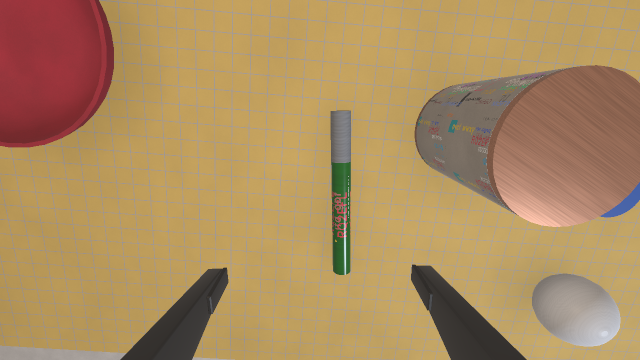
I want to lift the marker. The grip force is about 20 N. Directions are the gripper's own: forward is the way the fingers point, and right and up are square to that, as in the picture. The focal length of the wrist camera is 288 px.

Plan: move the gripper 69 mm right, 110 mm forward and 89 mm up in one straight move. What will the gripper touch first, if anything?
The can

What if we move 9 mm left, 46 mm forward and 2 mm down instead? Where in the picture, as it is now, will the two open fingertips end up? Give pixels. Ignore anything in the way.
(237, 231) and (369, 229)

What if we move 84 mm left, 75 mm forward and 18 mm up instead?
(129, 184) and (245, 183)

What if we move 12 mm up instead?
(225, 247) and (413, 244)

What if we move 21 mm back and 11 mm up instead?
(205, 280) and (433, 277)

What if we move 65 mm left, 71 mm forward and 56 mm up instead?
(145, 124) and (270, 122)

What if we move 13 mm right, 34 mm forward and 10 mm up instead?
(271, 219) and (416, 217)

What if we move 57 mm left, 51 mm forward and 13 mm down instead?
(159, 246) and (285, 244)

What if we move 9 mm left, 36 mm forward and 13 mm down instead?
(234, 258) and (371, 256)
